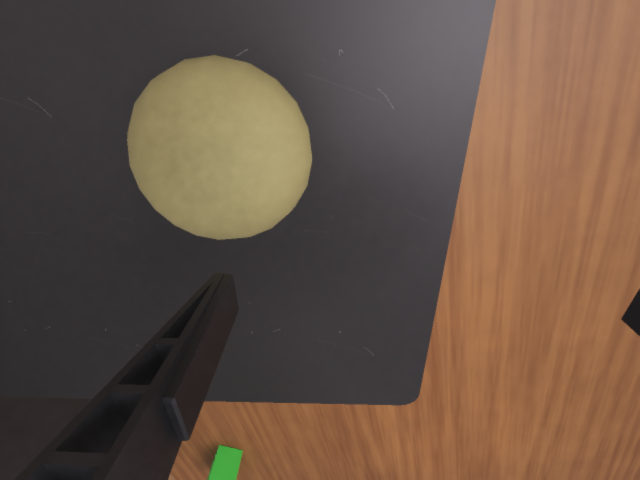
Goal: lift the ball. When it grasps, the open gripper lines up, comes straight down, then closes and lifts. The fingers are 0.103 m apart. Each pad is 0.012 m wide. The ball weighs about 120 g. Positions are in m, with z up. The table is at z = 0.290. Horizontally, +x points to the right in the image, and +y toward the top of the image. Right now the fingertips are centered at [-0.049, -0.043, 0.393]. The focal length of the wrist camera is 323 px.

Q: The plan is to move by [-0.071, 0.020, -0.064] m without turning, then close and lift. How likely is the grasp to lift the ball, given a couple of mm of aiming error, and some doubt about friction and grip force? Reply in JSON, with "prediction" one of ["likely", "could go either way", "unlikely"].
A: {"prediction": "likely"}
